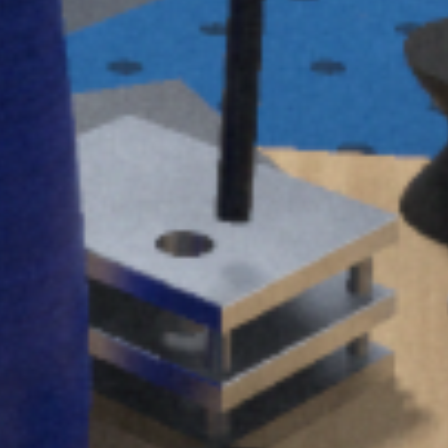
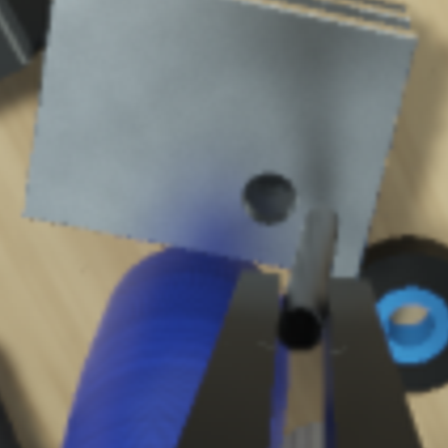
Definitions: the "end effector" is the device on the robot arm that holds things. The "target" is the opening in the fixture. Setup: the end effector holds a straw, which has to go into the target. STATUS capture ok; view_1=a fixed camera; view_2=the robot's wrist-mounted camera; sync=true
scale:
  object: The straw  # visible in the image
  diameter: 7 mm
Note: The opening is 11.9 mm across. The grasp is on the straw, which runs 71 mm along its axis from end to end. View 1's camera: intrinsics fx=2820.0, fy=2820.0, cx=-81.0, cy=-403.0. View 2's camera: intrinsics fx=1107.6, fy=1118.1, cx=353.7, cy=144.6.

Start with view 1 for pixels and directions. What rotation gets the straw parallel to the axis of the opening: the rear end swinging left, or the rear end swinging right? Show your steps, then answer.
Leading end at (233, 218)
30 mm back along its center line: (242, 66)
If it were straight, that would be at (236, 74)
The difference has a component of 6.7 px right
At about 5.2 px/mm, that's 6.7 / 5.2 = 1.3 mm
Its rear end leans asin(1.3 / 30) = 2° that way, so its leading end points left
=> left
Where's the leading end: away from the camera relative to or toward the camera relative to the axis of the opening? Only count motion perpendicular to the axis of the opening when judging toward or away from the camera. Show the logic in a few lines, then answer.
View 1: leading end at (233, 218), opening at (184, 244)
View 2: leading end at (322, 222), opening at (269, 199)
Let g be the gap along the axis, d the offset away from view 1's camera, and s the offset to the right in view 1
s ≈ 9.3 mm
In view 1 it looks 5.2 mm out along the axis: 0.9 g + 0.43 d = 5.2
In view 2 it looks 3.5 mm out along the axis: 0.38 g - 0.77 d - 0.51 s = 3.5
Solving: g = 8.8 mm, d = -6.4 mm
=> toward
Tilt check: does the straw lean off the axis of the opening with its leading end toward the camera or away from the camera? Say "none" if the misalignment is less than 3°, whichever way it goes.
toward
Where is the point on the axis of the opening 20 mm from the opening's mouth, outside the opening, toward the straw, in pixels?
(186, 150)
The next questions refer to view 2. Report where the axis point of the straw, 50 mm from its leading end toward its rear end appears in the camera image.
(308, 288)
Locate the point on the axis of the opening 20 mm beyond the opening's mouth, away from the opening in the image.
(265, 238)
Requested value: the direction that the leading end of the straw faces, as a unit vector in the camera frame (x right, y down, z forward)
[0.02, -0.15, 0.99]
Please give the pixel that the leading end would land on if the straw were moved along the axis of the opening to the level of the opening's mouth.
(322, 205)
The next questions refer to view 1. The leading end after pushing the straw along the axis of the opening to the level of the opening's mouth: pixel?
(232, 260)
